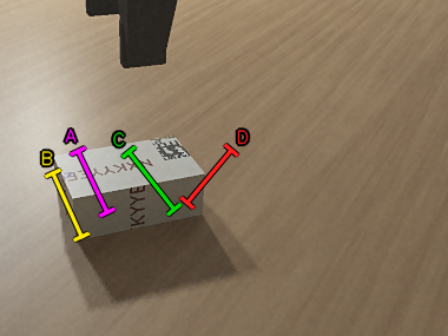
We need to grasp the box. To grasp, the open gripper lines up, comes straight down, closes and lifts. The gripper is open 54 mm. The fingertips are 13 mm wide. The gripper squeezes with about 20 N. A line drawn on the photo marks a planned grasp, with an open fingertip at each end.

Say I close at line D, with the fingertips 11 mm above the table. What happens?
A finger hits the box on the way in.
